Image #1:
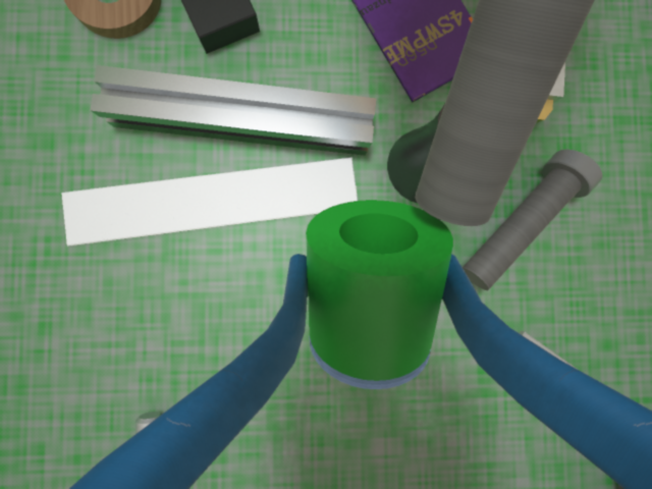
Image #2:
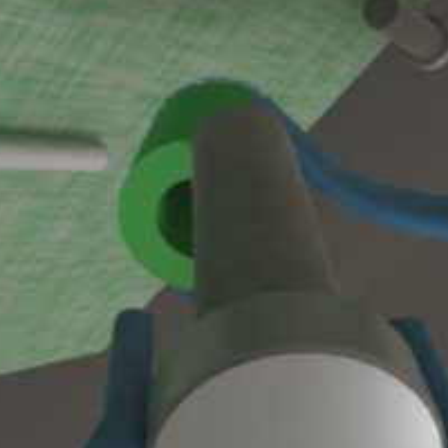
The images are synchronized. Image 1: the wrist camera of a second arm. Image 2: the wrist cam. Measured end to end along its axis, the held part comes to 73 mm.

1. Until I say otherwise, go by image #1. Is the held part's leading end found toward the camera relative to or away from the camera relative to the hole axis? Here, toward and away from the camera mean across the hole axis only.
away
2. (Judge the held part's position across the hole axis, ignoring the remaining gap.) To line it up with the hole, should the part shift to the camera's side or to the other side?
the camera's side
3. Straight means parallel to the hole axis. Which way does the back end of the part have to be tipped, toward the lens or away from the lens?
Away from the lens
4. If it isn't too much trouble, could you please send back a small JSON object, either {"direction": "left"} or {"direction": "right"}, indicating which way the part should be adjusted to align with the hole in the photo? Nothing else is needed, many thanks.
{"direction": "left"}
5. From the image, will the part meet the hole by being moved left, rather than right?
Yes
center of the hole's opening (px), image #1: (378, 231)
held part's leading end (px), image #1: (452, 204)
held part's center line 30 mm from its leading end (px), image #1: (518, 37)
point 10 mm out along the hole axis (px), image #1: (382, 184)
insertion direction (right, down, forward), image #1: [0.00, 0.84, 0.54]
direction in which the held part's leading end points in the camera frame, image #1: [-0.14, 0.79, 0.59]
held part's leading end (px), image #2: (241, 151)
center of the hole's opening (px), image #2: (201, 220)
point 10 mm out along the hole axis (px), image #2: (193, 250)
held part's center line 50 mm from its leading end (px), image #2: (270, 323)
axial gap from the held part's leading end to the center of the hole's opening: 0.004 m
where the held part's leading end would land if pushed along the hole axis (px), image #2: (243, 141)
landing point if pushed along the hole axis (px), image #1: (449, 221)
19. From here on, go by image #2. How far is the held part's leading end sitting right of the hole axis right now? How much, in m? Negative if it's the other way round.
0.003
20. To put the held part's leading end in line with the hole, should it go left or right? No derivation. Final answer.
left
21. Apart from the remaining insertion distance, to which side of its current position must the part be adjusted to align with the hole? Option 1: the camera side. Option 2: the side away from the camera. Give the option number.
2
